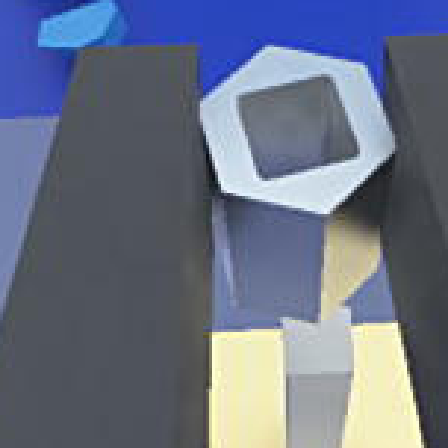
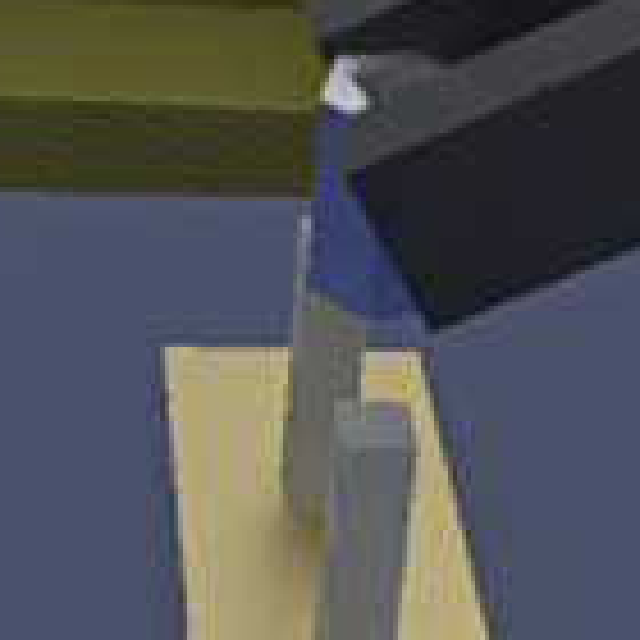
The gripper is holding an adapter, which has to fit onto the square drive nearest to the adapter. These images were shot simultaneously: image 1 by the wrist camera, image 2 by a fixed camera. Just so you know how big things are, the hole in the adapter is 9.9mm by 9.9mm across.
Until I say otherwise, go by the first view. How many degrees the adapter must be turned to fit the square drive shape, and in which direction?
13° clockwise

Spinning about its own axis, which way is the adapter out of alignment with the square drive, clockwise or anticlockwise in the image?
It's out anticlockwise.

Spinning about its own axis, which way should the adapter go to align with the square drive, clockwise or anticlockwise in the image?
It should go clockwise.

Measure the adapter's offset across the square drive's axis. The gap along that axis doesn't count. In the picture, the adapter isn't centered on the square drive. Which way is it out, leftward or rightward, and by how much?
Leftward, 3 mm

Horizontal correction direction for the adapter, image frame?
right

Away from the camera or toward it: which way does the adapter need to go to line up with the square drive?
toward

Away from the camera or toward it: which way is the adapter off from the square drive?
away
